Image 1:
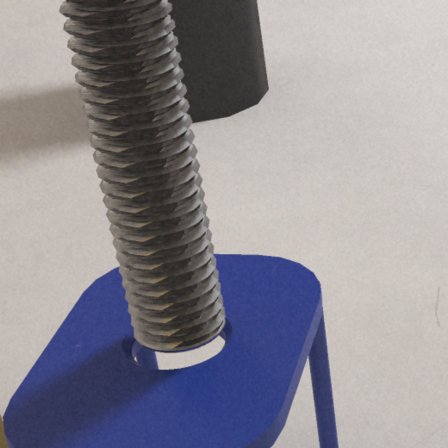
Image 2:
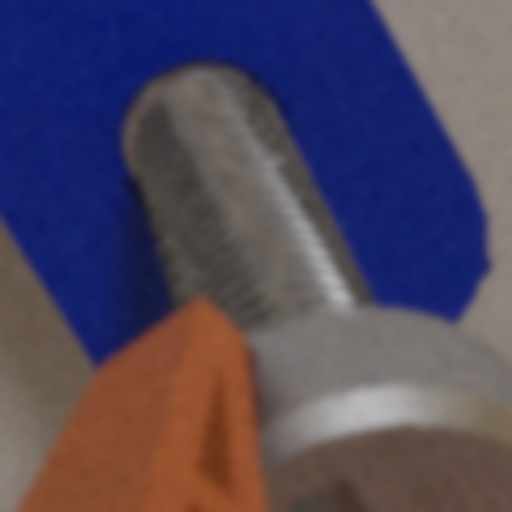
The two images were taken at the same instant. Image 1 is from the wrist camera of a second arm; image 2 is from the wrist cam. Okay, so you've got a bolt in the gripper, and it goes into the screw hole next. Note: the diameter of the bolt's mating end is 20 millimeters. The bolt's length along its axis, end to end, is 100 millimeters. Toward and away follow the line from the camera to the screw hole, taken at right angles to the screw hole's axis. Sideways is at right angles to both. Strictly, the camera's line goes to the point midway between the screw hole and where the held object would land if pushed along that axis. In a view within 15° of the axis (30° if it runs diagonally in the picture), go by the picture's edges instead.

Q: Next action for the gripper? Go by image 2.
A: Shift the bolt 1 mm to the left and 1 mm further from the camera. Then push it straight in.
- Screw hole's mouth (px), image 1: [177, 337]
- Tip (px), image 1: [181, 329]
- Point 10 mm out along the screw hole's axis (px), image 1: [169, 298]
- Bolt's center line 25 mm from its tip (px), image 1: [160, 228]
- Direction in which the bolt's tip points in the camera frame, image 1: [0.03, 0.83, 0.56]
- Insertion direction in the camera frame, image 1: [0.03, 0.83, 0.56]
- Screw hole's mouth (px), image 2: [202, 144]
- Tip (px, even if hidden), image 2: [205, 139]
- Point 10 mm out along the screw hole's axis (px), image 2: [214, 174]
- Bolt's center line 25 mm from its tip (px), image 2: [237, 220]
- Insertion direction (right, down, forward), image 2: [-0.03, -0.26, 0.96]
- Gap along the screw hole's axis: 1 mm
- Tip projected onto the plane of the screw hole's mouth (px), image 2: [203, 135]
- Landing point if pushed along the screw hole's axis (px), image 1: [182, 334]
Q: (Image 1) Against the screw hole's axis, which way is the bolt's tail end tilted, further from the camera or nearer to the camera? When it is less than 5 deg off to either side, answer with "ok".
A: ok
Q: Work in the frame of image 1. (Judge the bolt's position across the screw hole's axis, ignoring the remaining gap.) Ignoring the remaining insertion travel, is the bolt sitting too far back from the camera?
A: Yes.
